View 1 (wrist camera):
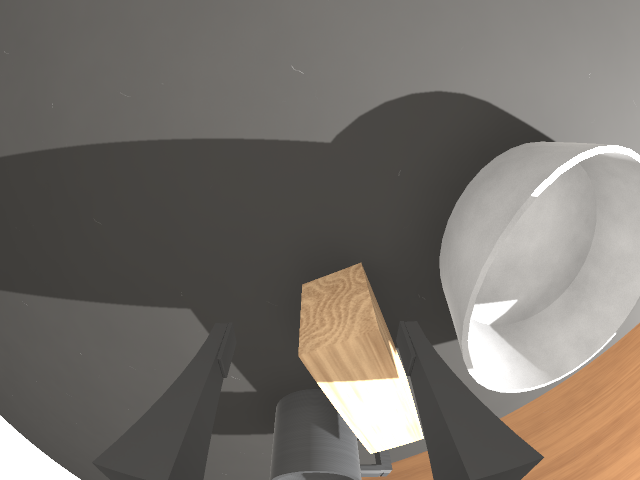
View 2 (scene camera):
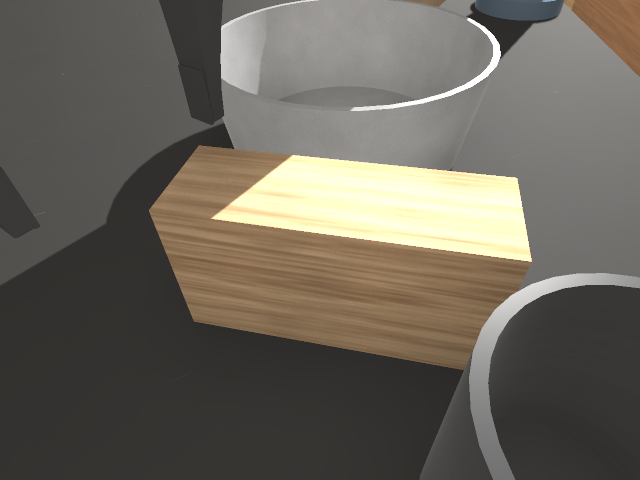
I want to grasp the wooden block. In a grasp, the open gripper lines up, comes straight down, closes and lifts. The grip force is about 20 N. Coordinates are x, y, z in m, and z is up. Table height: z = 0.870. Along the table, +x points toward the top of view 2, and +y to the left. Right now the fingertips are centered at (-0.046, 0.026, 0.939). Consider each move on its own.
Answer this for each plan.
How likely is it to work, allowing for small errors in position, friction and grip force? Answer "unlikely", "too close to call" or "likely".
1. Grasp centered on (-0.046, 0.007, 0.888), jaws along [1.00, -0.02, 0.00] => likely
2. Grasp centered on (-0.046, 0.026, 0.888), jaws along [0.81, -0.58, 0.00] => unlikely
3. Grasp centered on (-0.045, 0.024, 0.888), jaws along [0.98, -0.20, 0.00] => unlikely
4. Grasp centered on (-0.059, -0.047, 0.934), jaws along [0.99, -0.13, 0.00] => too close to call
